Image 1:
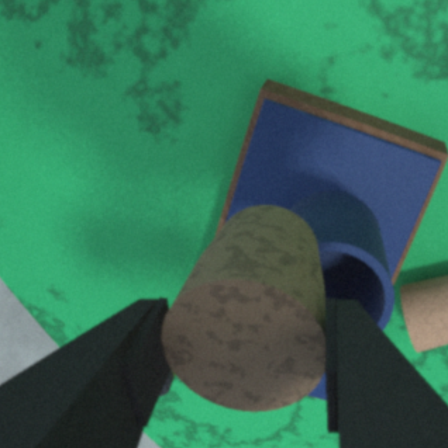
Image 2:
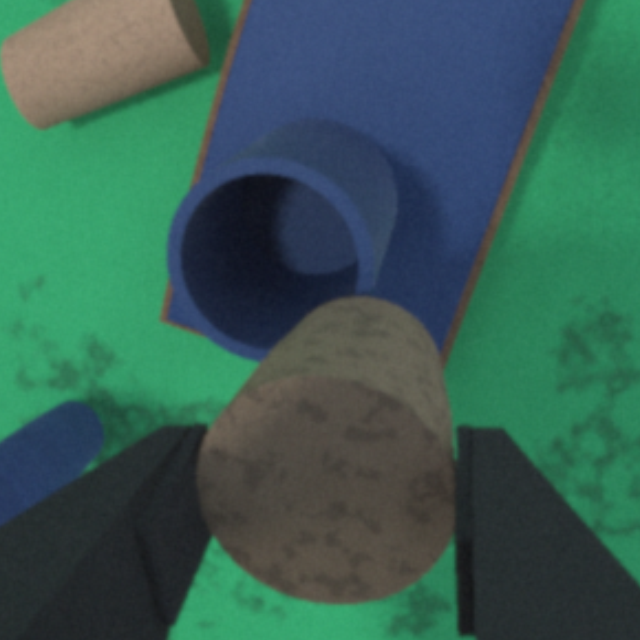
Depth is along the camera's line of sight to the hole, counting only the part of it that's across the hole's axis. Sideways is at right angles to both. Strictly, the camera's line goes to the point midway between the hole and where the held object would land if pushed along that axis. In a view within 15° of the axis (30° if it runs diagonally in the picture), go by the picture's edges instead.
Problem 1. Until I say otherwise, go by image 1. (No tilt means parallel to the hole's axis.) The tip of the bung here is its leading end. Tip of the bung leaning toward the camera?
Yes
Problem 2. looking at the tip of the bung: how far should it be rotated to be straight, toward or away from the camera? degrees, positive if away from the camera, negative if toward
+3.6°
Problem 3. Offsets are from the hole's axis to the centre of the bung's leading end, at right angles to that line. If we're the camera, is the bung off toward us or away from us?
toward us
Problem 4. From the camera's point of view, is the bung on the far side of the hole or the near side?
The near side
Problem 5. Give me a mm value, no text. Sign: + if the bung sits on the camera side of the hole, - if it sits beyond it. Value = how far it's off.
15
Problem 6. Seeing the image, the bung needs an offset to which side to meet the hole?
The right
